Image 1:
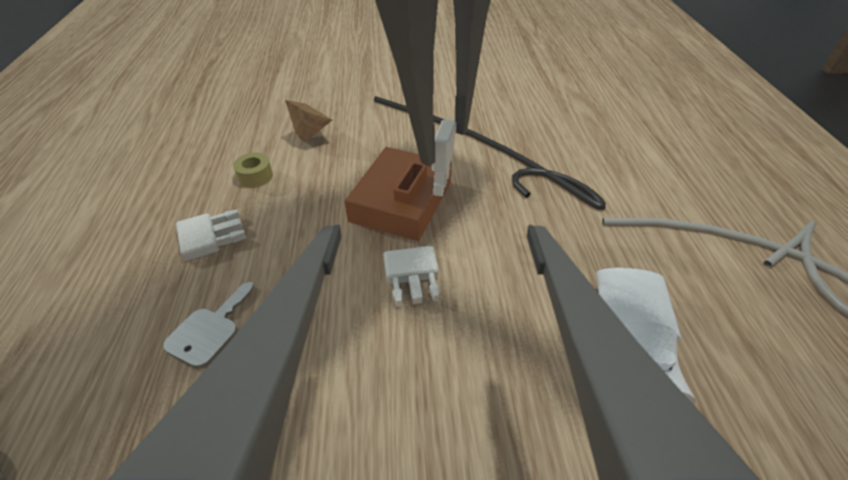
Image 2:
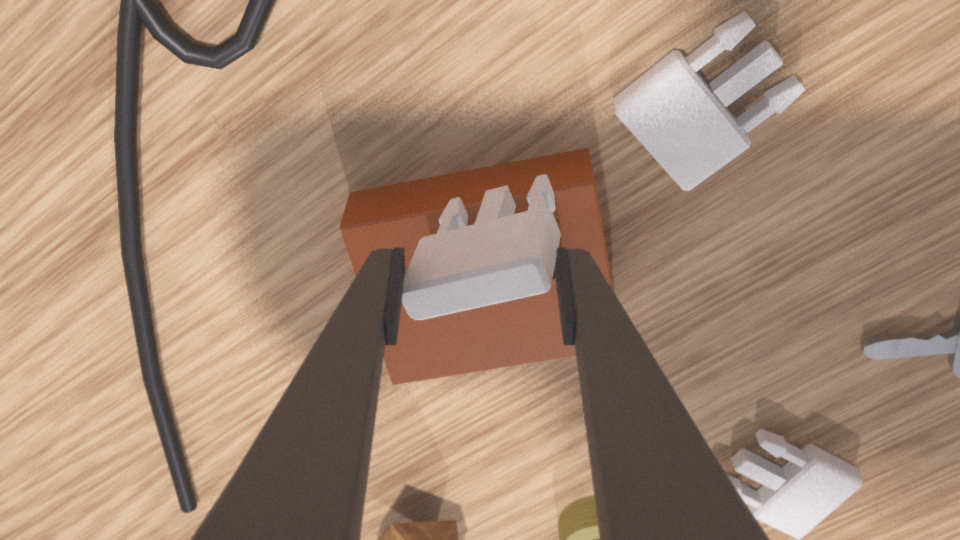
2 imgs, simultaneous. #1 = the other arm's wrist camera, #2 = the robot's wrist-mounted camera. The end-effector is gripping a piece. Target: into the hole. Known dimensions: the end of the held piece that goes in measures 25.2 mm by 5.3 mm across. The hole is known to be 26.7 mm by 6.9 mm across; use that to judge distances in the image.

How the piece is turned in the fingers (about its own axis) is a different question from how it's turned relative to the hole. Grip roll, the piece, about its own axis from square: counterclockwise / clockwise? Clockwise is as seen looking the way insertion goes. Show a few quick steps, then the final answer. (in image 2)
Across its leading end, its midline runs from (453, 209) to (550, 184)
Square in the fingers, that would run from (449, 192) to (553, 201)
So it's rolled about 22° counterclockwise
So: Counterclockwise
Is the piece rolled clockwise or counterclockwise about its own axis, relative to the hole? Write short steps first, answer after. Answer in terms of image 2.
Across its leading end, its midline runs from (453, 209) to (550, 184)
Matched to the hole, that would run from (451, 202) to (552, 191)
So it's rolled about 9° counterclockwise
So: Counterclockwise
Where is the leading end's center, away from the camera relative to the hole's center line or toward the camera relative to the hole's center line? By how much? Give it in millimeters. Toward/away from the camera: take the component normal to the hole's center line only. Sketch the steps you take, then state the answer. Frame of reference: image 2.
Image 2: leading end at (501, 197), hole at (498, 276)
Image 1: leading end at (441, 185), hole at (410, 176)
Let g be the gap along the axis, d the offset away from image 2's camera, and s the offset to the right in image 2
s ≈ 0.7 mm
In image 2 it looks -17.0 mm out along the axis: 0.54 g + 0.84 d = -17.0
In image 1 it looks -5.7 mm out along the axis: 0.78 g + 0.35 d - 0.51 s = -5.7
Solving: g = 3.1 mm, d = -22.3 mm
So: Toward, 22.3 mm
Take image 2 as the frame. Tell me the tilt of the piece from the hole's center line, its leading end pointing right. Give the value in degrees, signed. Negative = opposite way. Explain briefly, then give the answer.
Leading end at (501, 197)
30 mm back along its center line: (477, 275)
If it were straight, that would be at (502, 270)
The difference has a component of 25.1 px left
At about 5.28 px/mm, that's 25.1 / 5.28 = 4.8 mm
Its rear end leans asin(4.8 / 30) = 9° that way, so its leading end points right
So: 9
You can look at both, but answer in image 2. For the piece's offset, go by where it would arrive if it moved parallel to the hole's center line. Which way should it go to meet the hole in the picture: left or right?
Left
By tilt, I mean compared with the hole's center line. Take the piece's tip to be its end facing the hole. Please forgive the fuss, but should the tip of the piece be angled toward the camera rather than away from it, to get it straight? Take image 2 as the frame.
No
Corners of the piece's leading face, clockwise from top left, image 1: (440, 176), (448, 177), (442, 196), (433, 194)
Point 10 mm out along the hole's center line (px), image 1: (410, 163)
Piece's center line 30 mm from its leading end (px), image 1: (444, 138)
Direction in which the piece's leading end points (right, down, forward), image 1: [-0.06, 0.80, 0.59]
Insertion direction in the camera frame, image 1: [-0.01, 0.70, 0.71]
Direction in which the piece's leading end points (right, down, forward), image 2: [0.17, -0.56, 0.81]
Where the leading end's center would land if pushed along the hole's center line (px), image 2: (501, 191)
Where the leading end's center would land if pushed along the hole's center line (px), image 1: (441, 189)
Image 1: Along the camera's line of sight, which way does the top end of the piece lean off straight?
Away from the camera
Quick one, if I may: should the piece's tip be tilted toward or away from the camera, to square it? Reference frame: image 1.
Away
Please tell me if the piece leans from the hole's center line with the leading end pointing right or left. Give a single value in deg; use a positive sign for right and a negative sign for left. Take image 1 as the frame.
-3
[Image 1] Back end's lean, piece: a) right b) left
a
